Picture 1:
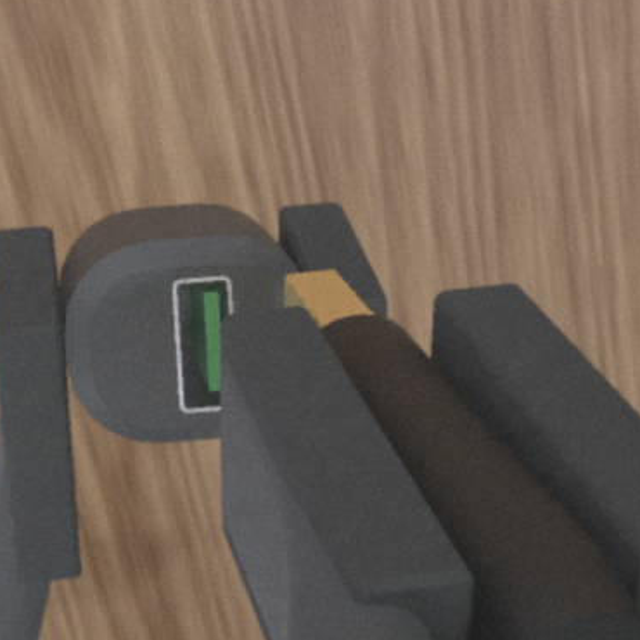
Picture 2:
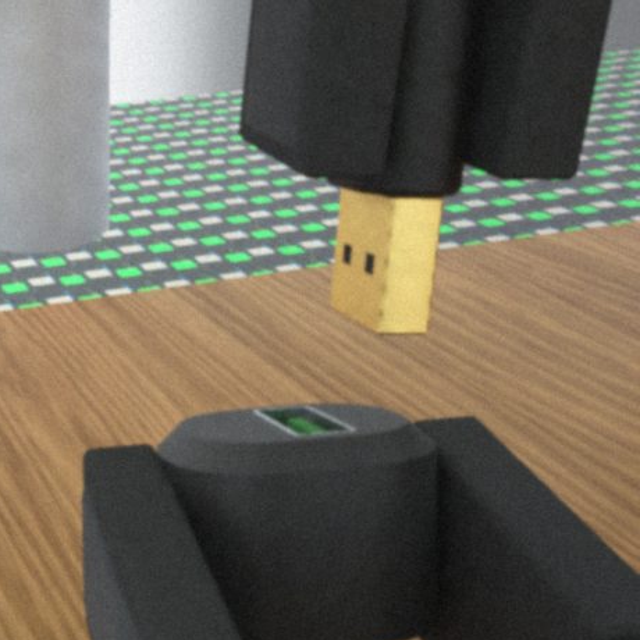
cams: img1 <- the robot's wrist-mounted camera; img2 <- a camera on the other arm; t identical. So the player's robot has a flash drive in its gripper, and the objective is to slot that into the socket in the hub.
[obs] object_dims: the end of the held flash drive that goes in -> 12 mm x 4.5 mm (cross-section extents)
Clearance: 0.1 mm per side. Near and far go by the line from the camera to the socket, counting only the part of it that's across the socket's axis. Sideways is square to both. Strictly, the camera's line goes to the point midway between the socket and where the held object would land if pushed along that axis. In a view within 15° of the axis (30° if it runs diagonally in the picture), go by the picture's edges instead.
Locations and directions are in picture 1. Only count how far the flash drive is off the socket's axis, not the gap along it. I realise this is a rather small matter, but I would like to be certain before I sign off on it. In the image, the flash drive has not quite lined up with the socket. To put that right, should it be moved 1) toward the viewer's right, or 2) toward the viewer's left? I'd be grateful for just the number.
2

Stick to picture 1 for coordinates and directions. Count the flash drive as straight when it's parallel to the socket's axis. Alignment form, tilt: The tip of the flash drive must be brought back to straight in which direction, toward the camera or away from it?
The tip must be brought back 9° away from the camera.

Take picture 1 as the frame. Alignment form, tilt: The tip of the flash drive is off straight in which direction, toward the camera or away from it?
The tip is off straight by 9° toward the camera.
